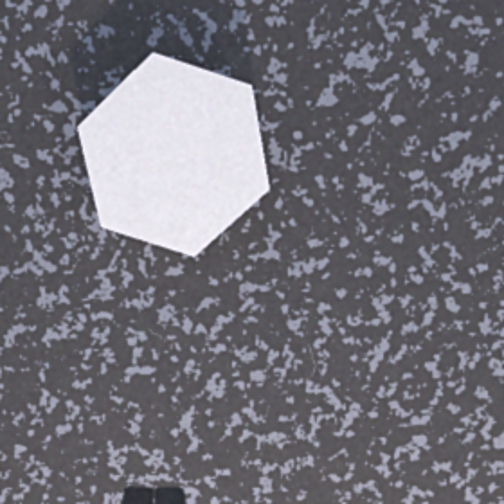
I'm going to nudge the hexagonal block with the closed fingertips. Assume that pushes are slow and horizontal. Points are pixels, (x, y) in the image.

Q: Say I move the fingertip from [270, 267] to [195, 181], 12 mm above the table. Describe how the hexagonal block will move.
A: It slides along with almost no turn.
